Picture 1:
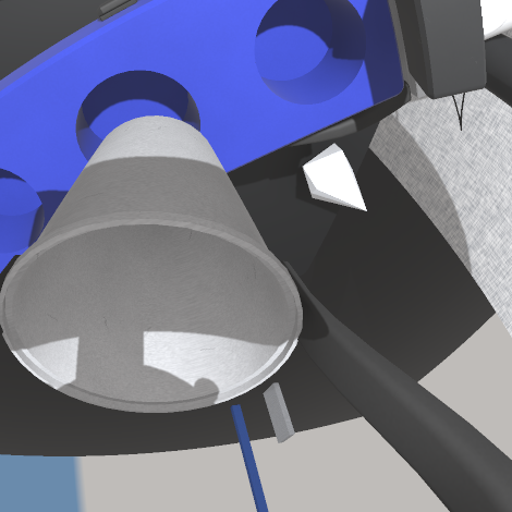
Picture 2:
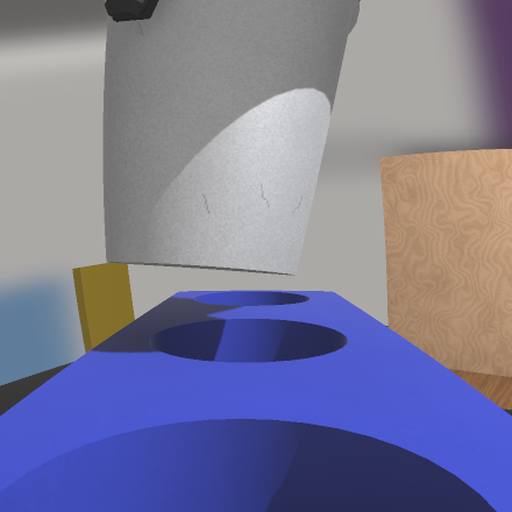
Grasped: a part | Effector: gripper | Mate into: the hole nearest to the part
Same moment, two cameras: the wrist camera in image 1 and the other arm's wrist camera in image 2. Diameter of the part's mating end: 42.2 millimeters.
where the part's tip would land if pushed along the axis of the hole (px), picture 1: (151, 152)
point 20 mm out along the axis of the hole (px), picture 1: (141, 156)
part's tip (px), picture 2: (201, 267)
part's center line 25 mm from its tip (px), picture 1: (153, 216)
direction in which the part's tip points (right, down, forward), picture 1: [-0.02, -0.60, 0.80]
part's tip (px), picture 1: (155, 174)
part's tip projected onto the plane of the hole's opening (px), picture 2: (203, 335)
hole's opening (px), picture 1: (138, 130)
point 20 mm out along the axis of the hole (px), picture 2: (248, 247)
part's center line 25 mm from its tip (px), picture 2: (211, 159)
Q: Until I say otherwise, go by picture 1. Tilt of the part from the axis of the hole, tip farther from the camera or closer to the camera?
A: farther
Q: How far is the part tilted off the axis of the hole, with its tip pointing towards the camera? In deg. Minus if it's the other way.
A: -3.1
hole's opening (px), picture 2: (248, 335)
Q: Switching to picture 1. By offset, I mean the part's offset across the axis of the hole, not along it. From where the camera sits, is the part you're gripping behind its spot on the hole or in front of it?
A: Behind
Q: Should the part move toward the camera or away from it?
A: toward
